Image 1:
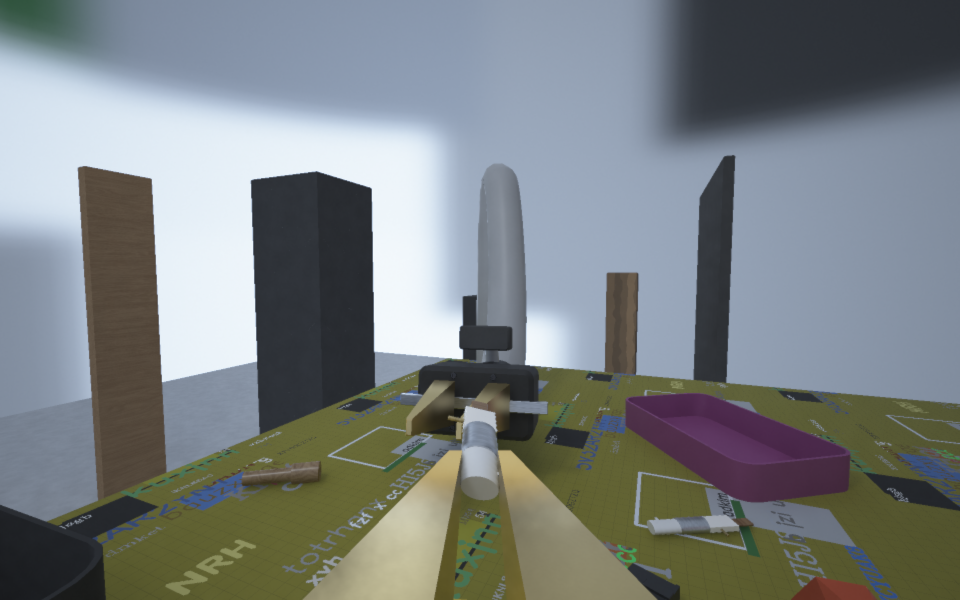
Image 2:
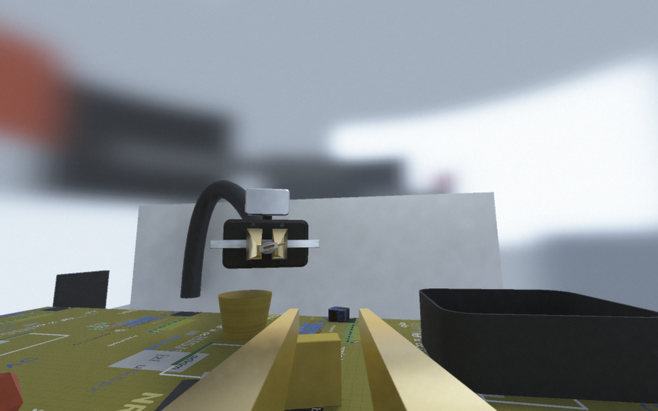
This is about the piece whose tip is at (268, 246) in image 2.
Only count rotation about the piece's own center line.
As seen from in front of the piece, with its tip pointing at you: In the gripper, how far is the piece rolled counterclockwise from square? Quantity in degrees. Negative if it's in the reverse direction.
14
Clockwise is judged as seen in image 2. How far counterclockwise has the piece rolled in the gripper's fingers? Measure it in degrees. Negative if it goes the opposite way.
14
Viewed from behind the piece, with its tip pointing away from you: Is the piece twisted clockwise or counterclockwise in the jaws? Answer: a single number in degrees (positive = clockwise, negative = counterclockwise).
14
